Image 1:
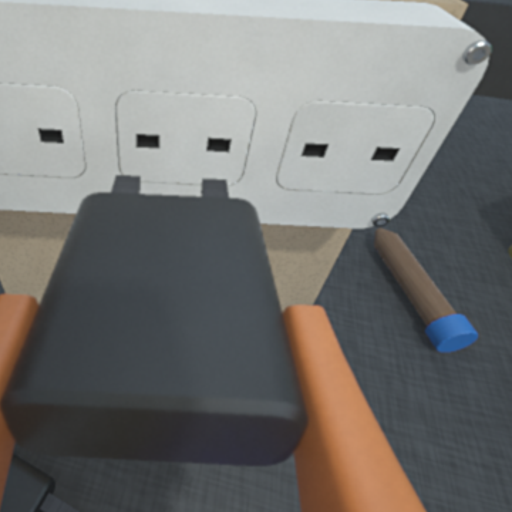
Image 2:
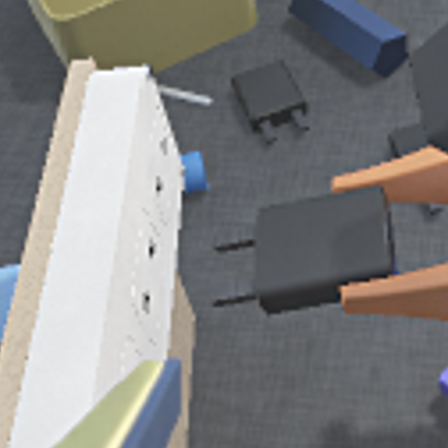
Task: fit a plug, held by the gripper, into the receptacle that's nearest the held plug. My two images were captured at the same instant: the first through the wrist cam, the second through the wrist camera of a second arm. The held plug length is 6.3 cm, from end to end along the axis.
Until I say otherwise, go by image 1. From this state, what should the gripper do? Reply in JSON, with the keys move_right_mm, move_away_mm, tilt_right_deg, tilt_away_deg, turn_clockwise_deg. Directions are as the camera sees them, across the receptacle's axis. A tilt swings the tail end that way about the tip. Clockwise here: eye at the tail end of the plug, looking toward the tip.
{"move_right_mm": 3.1, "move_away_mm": 3.6, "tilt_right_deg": 1, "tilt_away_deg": 8, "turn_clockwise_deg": 1}
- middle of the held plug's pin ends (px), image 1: [170, 182]
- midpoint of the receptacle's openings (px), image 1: [183, 143]
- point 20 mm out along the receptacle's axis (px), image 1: [182, 184]
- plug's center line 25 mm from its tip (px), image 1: [166, 244]
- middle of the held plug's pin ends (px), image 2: [213, 269]
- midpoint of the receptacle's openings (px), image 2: [149, 274]
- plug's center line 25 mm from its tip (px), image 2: [282, 256]
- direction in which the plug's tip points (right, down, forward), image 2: [-0.97, 0.21, 0.12]
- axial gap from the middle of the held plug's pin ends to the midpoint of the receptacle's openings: 24.1 mm
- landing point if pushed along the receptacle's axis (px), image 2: [145, 277]
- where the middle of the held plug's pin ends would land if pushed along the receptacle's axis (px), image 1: [173, 132]

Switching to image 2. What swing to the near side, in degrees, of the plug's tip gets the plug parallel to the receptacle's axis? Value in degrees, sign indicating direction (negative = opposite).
+7

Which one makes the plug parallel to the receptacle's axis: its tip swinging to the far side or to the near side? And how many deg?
7 degrees to the near side
